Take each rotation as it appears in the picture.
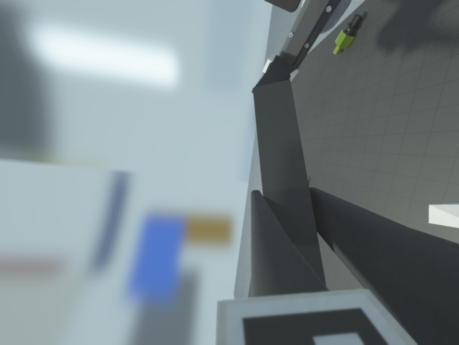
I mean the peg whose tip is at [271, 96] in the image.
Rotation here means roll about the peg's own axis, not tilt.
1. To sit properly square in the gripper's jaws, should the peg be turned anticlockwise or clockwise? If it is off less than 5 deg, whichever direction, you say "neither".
Clockwise

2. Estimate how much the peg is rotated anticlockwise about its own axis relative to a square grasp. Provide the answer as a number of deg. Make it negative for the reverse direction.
17
